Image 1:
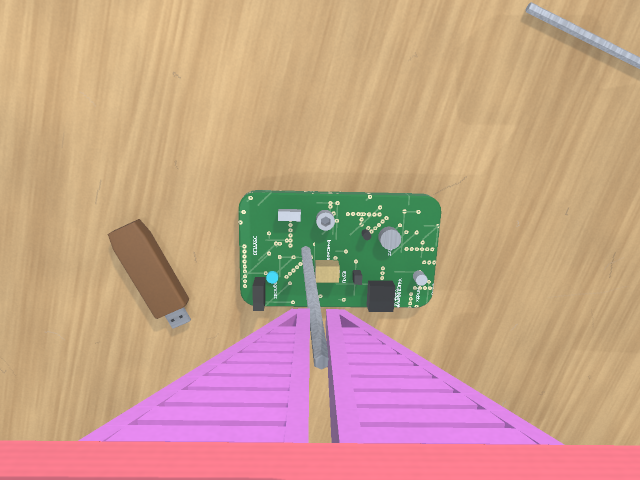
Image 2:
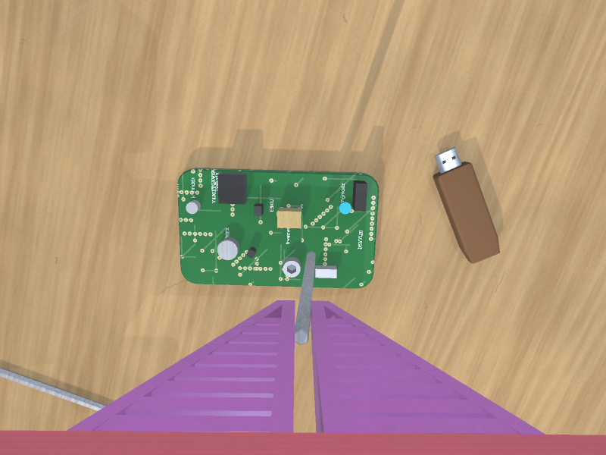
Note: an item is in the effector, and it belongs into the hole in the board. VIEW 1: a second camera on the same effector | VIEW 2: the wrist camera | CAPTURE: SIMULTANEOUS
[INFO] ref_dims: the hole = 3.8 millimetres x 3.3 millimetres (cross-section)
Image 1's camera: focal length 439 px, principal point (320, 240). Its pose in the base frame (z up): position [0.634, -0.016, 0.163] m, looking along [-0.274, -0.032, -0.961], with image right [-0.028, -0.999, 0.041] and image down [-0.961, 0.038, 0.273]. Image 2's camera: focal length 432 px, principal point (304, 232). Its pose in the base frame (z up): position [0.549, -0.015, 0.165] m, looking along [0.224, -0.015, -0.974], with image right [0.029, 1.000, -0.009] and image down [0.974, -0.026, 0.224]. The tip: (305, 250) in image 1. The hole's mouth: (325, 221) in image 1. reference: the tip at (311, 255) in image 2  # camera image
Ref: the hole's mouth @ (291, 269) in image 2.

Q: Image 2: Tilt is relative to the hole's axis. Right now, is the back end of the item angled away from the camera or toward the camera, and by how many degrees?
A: Toward the camera, 2 degrees

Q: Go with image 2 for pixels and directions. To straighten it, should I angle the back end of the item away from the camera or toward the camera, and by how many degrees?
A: Away from the camera, 2 degrees

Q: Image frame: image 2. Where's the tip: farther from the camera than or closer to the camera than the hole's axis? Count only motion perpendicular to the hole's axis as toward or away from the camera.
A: closer

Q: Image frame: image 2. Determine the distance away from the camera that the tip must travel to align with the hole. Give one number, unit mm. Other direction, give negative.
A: 8

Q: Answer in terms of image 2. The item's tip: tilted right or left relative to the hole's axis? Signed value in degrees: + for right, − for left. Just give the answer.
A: 2

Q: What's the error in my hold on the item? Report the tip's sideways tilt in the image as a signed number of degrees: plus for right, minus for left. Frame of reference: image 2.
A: 2°
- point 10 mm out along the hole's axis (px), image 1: (327, 228)
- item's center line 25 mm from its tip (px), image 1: (309, 279)
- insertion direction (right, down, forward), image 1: [-0.04, -0.27, 0.96]
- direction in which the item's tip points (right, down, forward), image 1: [-0.08, -0.31, 0.95]
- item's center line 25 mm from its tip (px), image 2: (308, 276)
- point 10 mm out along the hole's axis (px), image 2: (290, 277)
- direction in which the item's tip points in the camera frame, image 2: [0.05, -0.19, 0.98]
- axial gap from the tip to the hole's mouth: 9 mm
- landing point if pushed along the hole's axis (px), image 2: (311, 248)
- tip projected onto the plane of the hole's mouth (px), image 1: (305, 242)
